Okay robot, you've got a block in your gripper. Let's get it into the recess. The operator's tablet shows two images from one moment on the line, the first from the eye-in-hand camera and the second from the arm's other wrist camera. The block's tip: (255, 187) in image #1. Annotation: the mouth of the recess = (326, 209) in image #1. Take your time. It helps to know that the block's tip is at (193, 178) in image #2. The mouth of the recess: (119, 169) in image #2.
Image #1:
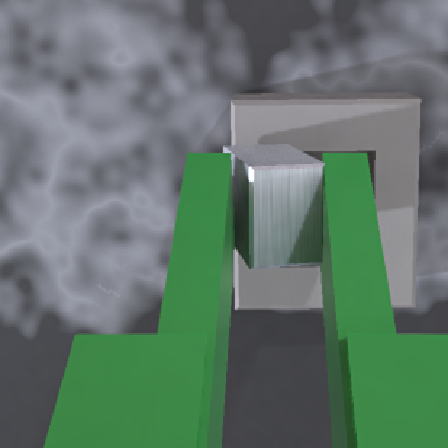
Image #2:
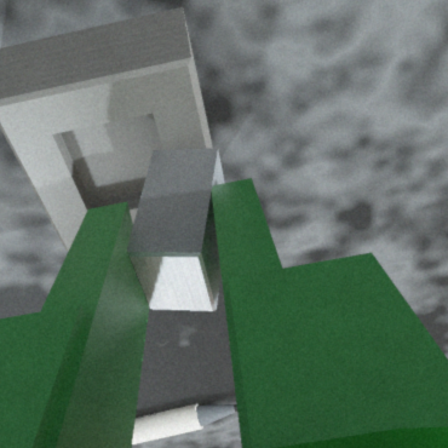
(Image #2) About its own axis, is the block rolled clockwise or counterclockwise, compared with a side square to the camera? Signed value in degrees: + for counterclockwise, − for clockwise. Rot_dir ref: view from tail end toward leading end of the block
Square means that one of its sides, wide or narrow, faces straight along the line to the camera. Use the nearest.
17

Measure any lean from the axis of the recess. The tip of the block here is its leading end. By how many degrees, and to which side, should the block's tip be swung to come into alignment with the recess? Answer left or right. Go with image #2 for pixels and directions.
13 degrees, left

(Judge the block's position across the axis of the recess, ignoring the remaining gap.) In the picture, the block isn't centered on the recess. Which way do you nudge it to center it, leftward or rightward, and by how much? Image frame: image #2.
Leftward, 16.8 mm

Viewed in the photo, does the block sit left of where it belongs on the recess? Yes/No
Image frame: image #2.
No

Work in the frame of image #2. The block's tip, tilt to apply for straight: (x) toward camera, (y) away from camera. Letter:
y

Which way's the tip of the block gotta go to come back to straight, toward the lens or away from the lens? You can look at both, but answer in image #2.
Away

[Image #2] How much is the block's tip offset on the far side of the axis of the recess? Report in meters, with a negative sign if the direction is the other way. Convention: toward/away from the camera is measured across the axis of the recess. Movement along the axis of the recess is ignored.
0.0029

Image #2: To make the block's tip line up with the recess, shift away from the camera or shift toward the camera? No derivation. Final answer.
Toward

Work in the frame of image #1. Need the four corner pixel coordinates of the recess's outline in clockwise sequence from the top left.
(277, 151), (375, 150), (373, 266), (278, 267)

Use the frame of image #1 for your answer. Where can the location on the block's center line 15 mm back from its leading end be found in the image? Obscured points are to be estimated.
(270, 201)

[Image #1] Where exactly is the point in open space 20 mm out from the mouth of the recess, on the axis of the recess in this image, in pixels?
(332, 232)

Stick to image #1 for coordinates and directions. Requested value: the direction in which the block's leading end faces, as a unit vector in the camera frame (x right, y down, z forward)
[-0.24, -0.19, 0.95]

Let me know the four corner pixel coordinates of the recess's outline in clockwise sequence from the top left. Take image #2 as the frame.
(52, 134), (152, 113), (178, 200), (90, 217)

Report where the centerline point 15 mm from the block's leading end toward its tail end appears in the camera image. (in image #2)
(183, 228)

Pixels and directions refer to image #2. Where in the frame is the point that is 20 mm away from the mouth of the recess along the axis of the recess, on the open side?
(119, 235)

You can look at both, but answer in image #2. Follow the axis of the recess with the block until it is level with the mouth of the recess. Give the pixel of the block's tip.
(192, 173)

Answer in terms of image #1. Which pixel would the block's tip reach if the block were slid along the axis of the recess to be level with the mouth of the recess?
(255, 186)
